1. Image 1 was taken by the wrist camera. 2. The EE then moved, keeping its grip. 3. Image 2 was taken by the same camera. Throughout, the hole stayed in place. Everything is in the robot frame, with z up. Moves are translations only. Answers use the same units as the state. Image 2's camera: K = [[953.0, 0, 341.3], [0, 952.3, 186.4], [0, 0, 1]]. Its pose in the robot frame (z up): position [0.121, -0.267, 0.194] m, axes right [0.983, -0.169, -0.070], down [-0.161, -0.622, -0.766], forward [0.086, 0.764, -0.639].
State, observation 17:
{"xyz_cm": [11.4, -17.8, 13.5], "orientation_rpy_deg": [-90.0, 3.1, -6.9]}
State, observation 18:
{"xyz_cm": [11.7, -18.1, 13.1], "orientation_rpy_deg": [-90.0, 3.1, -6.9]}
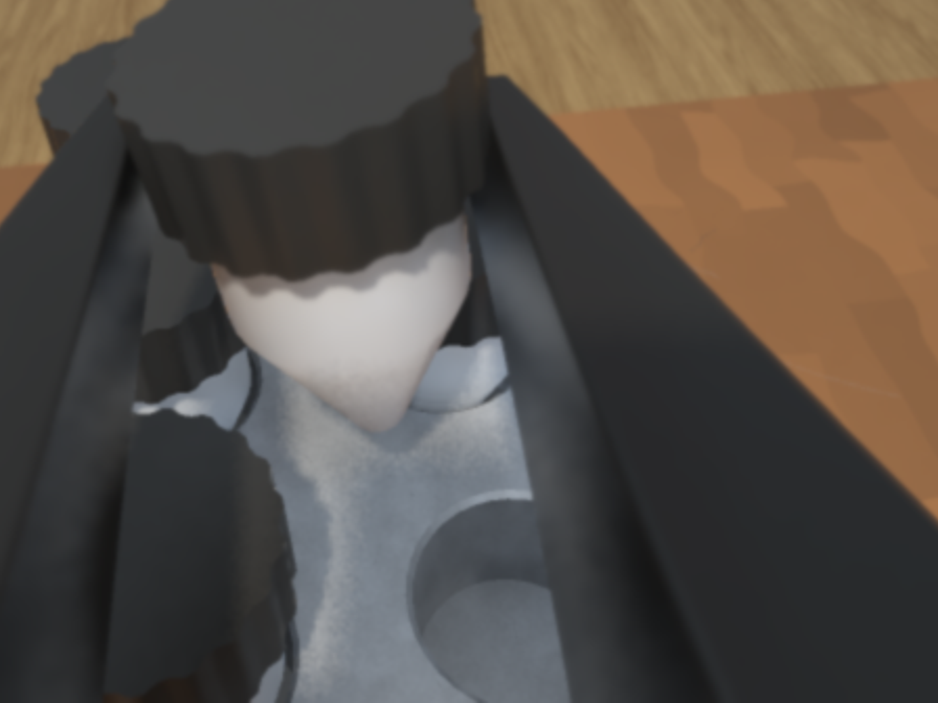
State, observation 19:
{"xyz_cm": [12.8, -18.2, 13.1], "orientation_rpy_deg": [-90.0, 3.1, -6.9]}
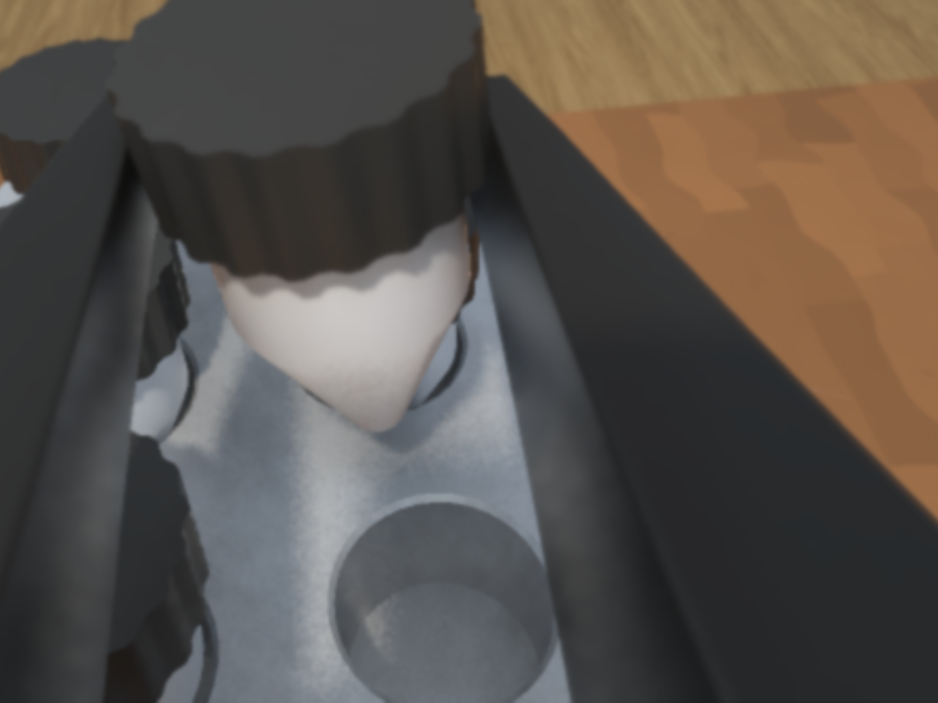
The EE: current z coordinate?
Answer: 13.1 cm
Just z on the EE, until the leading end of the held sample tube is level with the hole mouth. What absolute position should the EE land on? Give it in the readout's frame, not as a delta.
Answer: [12.8, -18.2, 10.4]
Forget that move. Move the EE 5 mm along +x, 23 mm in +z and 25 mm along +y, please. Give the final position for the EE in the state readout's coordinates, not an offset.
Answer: [13.3, -15.7, 15.4]
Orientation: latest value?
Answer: [-90.0, 3.1, -6.9]
